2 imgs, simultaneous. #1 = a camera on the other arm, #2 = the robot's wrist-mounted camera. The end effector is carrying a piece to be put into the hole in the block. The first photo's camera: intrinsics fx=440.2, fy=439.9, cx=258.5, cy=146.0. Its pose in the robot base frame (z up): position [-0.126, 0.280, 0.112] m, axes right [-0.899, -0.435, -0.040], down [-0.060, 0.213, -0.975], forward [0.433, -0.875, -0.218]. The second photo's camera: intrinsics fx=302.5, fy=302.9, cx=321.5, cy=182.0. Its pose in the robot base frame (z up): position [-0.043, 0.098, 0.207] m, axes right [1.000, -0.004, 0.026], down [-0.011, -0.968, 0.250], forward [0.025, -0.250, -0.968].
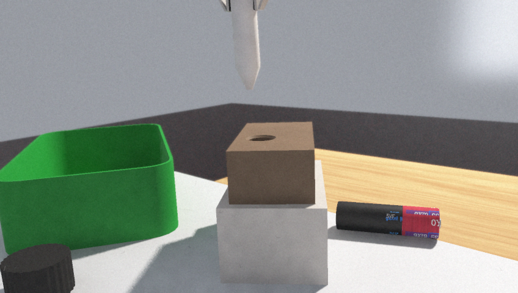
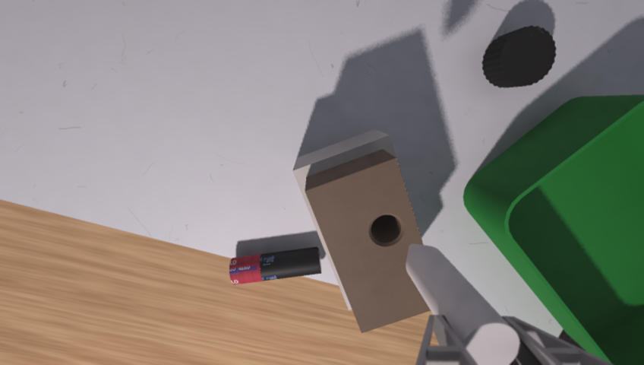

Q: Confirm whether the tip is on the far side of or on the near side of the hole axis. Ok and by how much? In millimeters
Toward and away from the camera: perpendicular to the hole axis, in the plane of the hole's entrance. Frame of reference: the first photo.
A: 3.0 mm to the near side
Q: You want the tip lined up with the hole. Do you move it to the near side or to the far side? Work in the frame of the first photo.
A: Far side
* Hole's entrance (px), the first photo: [260, 137]
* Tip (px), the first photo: [249, 89]
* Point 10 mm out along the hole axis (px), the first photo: [260, 122]
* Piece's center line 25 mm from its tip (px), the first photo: [246, 48]
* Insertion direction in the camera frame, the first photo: [0.04, 0.98, 0.22]
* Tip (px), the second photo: [412, 247]
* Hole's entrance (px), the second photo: [386, 230]
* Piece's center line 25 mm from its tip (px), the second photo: [437, 279]
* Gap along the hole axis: 31.4 mm
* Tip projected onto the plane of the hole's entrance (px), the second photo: [394, 220]
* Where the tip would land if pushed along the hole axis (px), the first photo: [251, 139]
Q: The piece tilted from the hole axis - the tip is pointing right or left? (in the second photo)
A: Left
